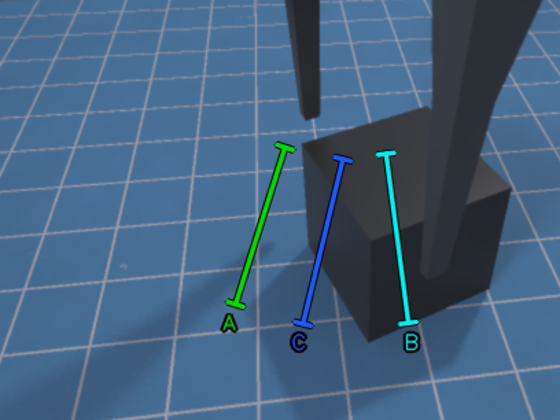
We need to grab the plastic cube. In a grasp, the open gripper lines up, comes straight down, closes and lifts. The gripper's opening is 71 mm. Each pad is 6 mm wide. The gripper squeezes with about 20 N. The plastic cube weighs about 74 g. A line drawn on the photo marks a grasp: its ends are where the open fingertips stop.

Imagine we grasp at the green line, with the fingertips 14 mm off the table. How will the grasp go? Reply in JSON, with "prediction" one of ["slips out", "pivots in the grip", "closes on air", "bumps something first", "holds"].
{"prediction": "closes on air"}
